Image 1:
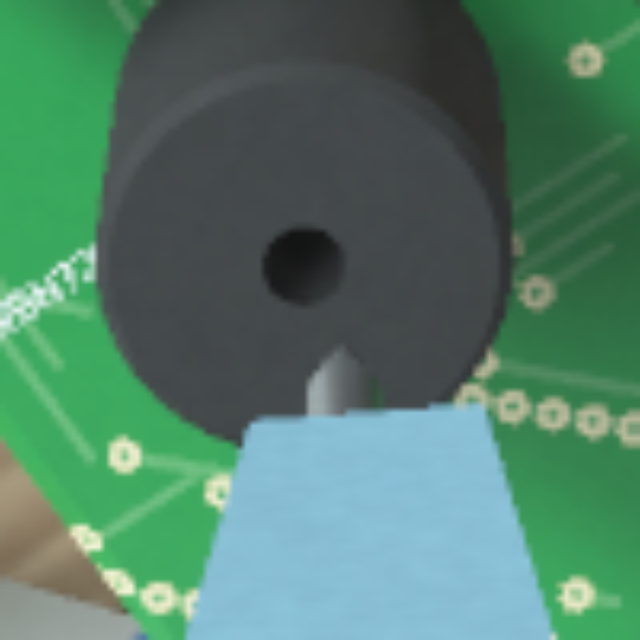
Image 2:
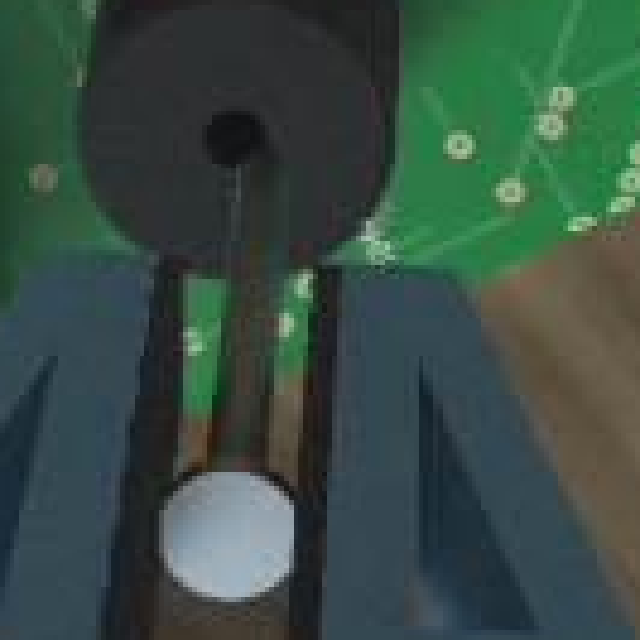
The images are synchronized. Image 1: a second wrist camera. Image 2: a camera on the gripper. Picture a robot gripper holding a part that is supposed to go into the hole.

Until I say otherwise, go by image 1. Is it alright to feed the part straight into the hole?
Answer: Not yet. Move the part 1.1 mm left and 1.2 mm toward the camera. Then push it straight in.
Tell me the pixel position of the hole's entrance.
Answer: (304, 266)
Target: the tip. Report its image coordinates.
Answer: (343, 349)
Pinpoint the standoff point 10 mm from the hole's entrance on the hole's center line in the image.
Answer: (299, 426)
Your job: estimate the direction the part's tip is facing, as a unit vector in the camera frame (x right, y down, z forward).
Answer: [-0.02, -0.19, 0.98]
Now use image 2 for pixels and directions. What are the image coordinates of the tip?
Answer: (268, 145)
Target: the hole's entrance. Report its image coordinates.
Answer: (235, 139)
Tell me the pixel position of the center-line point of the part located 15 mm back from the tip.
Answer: (250, 326)
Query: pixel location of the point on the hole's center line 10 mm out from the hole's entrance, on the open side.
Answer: (221, 256)
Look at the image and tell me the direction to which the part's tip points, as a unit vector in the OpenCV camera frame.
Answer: [0.03, -0.35, 0.94]
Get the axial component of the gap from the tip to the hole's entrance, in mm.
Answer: 2.7
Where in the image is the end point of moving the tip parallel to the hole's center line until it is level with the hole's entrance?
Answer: (271, 115)
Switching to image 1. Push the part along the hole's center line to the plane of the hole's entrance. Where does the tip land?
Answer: (343, 307)
